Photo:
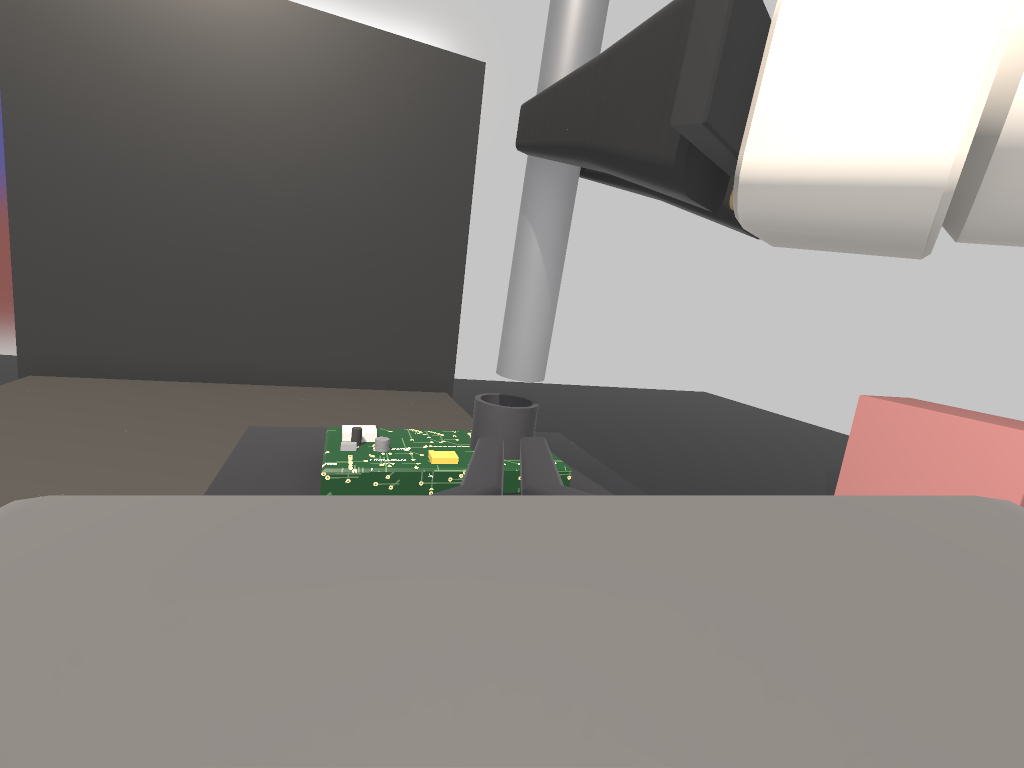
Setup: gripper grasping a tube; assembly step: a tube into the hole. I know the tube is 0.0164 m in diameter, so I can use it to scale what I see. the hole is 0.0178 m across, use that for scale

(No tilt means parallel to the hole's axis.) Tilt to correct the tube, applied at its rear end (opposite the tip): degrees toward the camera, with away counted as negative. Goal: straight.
-4°

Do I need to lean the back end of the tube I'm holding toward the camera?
No.

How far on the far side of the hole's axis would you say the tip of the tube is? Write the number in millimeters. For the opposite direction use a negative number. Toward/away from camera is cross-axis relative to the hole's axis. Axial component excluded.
1.9

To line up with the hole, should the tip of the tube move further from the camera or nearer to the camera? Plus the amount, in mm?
1.9 mm nearer
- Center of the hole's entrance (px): (506,400)
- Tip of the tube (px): (520,375)
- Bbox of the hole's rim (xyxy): [480, 394, 533, 407]
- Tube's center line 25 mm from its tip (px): (532,300)
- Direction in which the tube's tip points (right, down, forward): [-0.15, 0.96, 0.24]
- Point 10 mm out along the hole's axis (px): (510,371)
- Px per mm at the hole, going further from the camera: 0.6
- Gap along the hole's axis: 8.7 mm
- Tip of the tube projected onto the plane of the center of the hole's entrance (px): (517,400)
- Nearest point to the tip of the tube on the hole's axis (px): (509,375)
